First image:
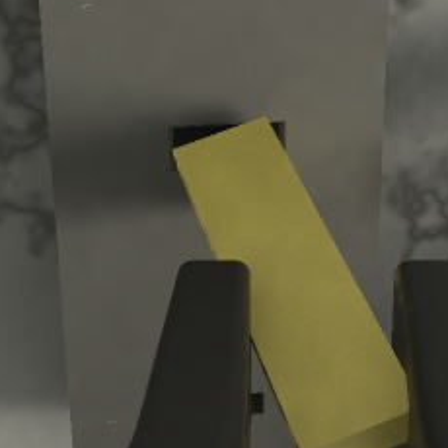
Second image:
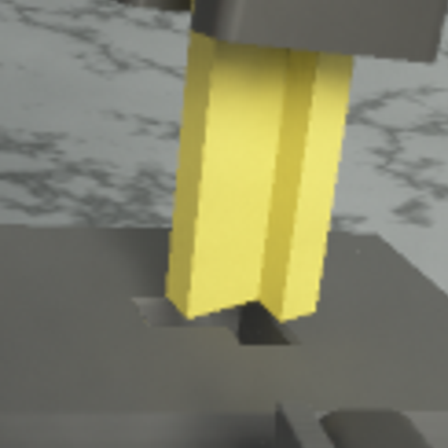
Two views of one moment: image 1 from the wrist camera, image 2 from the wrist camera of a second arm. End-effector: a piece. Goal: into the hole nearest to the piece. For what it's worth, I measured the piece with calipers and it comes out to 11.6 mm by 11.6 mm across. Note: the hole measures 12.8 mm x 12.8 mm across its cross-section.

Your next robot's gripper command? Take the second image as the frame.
Tilt the piece's back end 2.6 deg right and 12.7 deg away from the camera, pivoting on its leading end. Roll it 13.7 deg clockwise, as seen from its back end. Shift the piece 1.6 mm left and 0.7 mm toward the camera. Then guide it straight in.
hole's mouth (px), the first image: [227, 173]
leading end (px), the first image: [229, 169]
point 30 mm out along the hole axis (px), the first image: [256, 321]
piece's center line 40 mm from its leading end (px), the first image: [346, 414]
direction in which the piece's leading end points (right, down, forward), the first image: [-0.30, -0.52, 0.80]
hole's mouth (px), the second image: [207, 311]
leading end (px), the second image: [228, 292]
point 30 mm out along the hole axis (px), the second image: [259, 8]
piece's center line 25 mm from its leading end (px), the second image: [255, 60]
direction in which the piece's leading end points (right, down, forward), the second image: [0.00, 0.86, 0.50]
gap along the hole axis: 2.1 mm
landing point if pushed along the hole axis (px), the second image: [225, 312]
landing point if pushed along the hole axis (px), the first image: [227, 161]
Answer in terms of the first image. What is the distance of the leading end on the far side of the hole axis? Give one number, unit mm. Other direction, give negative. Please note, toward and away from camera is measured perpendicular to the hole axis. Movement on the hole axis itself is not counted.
-1.8
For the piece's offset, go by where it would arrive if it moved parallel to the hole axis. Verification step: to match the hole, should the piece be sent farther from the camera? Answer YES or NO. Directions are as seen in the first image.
YES
